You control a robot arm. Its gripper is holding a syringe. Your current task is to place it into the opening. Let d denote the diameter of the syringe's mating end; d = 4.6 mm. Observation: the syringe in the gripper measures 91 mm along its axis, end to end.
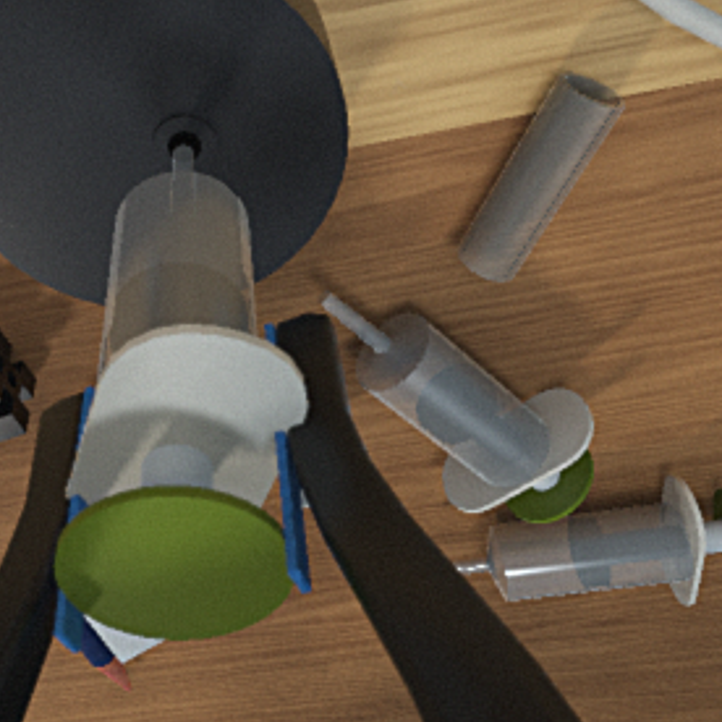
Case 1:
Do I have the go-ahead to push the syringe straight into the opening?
Yes. It's lined up and straight, so push it straight in.
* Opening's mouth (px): (184, 146)
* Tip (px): (183, 153)
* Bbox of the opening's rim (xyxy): [167, 131, 201, 161]
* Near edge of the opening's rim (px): (184, 131)
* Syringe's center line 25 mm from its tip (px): (182, 230)
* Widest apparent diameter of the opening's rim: 34 px
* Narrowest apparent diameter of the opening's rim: 30 px
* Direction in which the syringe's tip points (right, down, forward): [0.02, -0.63, 0.78]
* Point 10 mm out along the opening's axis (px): (184, 174)
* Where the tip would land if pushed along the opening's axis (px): (183, 146)
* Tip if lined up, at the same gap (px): (184, 154)
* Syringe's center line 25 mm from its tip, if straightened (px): (182, 230)
